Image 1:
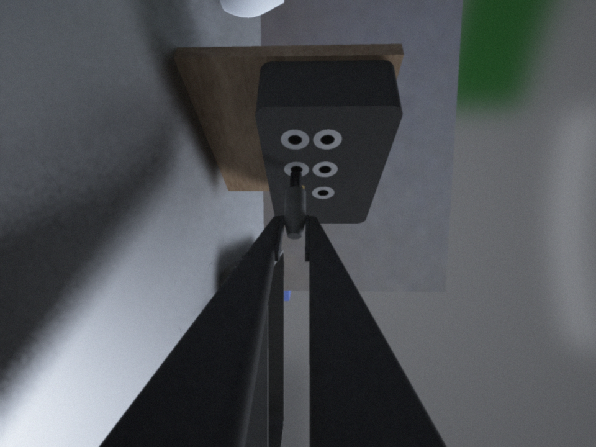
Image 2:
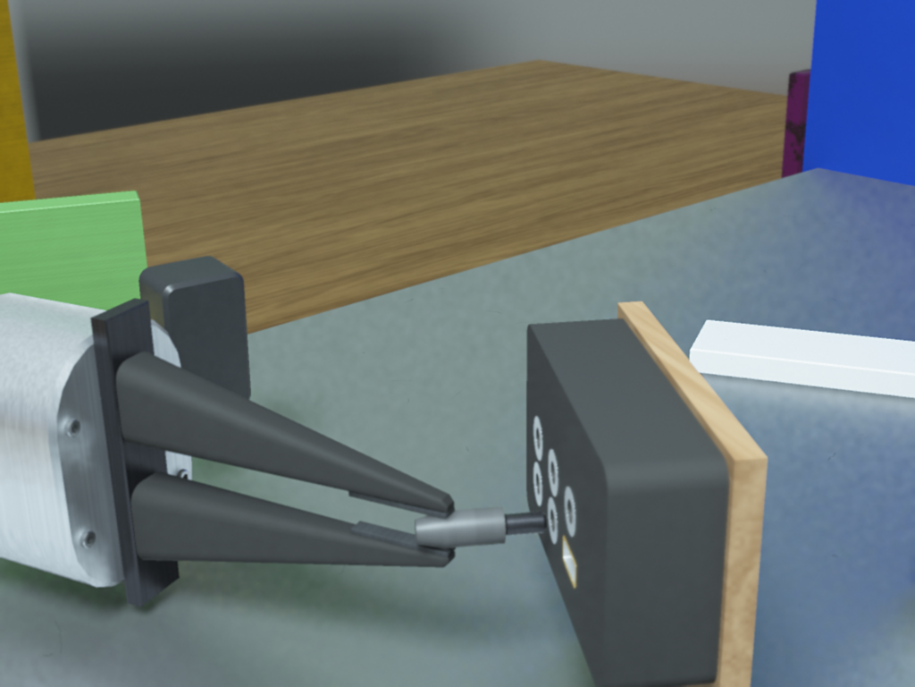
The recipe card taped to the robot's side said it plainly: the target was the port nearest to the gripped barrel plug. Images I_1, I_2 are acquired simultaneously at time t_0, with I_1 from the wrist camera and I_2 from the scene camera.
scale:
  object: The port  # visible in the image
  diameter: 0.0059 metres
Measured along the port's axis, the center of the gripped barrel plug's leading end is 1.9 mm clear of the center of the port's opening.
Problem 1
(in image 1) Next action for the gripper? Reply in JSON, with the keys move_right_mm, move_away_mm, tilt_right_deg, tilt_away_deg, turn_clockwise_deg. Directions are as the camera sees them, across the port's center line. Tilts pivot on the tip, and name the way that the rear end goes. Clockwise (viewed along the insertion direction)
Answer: {"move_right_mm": 0.2, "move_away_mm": 0.0, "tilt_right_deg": 0, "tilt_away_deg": 0, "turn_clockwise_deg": 0}
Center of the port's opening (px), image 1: [296, 169]
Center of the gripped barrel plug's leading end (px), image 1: [296, 172]
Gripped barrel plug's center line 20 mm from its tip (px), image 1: [295, 209]
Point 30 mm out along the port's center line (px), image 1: [295, 225]
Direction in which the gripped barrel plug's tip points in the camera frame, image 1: [0.02, -0.89, 0.46]
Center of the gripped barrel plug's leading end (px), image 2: [545, 521]
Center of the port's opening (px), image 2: [552, 520]
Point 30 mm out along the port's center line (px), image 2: [435, 529]
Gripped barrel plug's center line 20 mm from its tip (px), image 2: [467, 527]
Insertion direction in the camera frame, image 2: [0.99, -0.06, 0.11]
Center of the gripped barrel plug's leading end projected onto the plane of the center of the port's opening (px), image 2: [552, 521]
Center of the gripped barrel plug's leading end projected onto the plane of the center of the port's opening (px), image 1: [296, 169]
